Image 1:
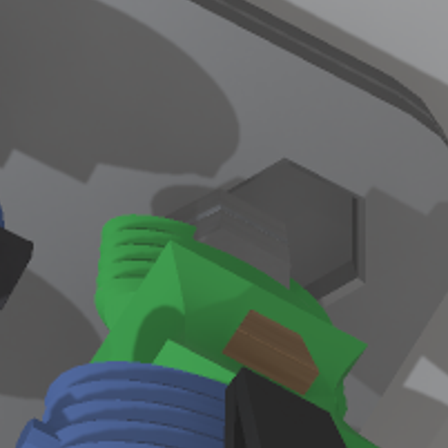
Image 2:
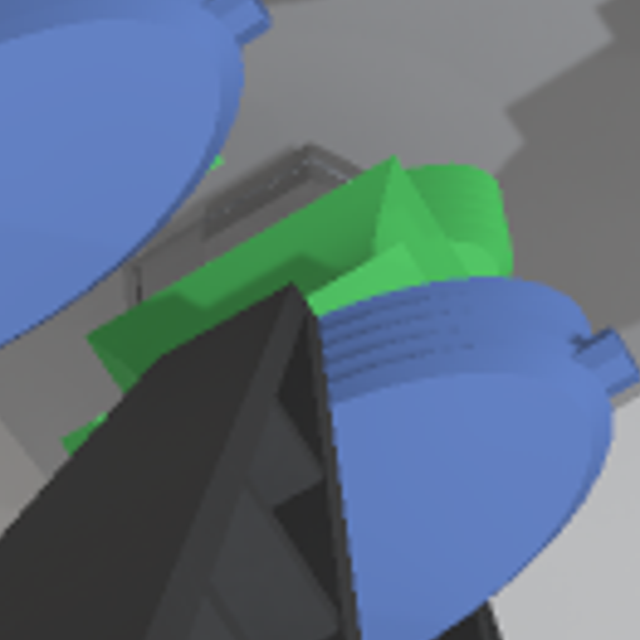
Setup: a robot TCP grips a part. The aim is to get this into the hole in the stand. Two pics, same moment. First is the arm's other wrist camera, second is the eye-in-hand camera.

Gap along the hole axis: 3.2 mm
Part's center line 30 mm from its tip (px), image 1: (224,398)
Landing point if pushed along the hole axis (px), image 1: (216,241)
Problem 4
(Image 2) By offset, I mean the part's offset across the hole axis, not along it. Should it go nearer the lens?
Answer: No
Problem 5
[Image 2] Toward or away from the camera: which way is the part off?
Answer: Toward the camera
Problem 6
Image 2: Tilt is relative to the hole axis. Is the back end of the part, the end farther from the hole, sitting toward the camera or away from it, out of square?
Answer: Toward the camera
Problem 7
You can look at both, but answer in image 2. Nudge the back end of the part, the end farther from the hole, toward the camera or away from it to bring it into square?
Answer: Away from it
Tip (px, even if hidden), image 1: (218,253)
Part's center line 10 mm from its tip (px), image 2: (313,297)
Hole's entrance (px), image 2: (256,327)
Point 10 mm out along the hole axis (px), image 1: (293,282)
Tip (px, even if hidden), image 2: (314,254)
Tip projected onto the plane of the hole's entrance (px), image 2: (312,239)
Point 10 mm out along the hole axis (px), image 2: (257,378)
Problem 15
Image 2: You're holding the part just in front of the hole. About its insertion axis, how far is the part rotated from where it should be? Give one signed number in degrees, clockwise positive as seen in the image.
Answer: +2°
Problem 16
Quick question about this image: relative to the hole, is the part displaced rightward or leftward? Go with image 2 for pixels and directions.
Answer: It's displaced rightward.
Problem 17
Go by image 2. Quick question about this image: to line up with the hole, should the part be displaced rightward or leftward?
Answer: It should be displaced leftward.
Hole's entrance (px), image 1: (285,244)
